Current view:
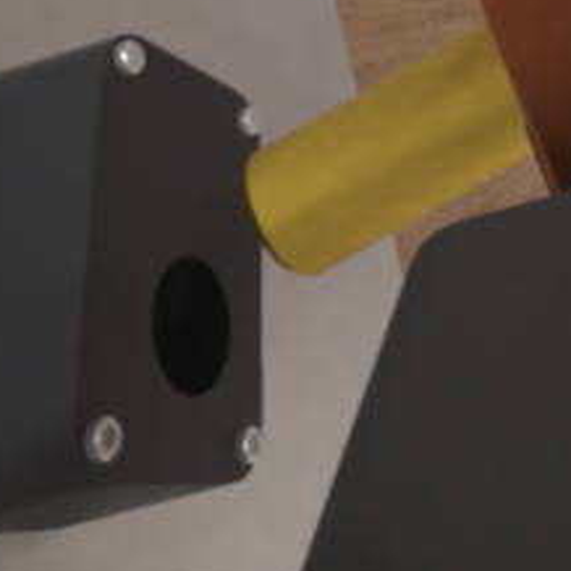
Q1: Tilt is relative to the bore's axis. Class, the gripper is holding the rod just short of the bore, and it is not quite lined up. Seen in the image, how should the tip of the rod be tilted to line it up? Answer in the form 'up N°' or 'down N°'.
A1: up 13°

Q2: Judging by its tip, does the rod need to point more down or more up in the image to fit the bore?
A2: up

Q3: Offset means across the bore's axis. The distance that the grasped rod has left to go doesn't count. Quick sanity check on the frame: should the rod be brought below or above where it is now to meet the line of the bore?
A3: Below

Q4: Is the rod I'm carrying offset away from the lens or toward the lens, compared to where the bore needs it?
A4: It's offset toward the lens.

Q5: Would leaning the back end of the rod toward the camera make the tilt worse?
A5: No

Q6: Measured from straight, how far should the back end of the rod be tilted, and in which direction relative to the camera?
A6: 4°, toward the camera

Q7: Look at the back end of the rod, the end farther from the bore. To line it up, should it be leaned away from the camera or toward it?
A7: Toward it
